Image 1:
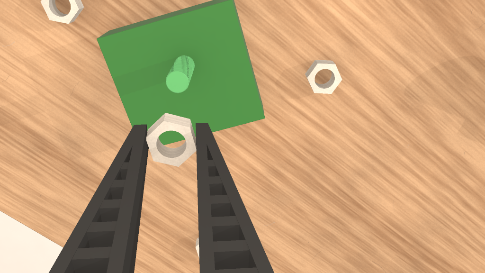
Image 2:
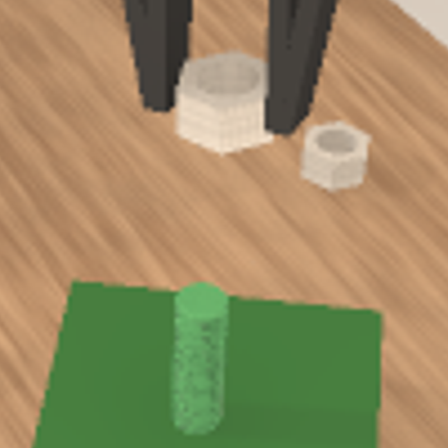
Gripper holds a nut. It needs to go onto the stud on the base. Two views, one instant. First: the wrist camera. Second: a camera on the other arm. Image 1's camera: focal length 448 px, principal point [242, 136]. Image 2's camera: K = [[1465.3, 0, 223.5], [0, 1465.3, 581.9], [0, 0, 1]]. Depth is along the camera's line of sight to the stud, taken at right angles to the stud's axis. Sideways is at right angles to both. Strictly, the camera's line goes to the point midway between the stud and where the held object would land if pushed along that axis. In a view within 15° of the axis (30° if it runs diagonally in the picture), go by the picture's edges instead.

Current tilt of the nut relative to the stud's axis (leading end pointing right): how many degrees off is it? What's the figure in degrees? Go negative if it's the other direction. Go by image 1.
-4

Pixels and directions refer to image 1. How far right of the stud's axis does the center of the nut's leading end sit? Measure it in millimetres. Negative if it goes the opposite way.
+6

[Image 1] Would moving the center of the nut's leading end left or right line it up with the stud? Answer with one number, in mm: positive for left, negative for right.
+6

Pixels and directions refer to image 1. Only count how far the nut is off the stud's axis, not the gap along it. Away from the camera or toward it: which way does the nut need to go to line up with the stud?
toward
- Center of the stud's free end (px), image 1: [177, 82]
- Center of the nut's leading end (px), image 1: [172, 135]
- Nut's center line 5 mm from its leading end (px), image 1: [171, 140]
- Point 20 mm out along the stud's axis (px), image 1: [170, 96]
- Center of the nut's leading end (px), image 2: [228, 124]
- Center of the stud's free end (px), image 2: [202, 299]
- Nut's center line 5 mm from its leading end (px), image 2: [228, 98]
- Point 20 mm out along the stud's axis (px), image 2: [207, 208]
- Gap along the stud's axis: 28 mm
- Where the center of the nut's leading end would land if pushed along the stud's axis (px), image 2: [220, 257]
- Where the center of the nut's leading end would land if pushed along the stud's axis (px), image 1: [181, 109]

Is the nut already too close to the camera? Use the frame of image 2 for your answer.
No

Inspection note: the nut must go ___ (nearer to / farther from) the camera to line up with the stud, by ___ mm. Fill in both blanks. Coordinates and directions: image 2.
Nearer to, 12 mm
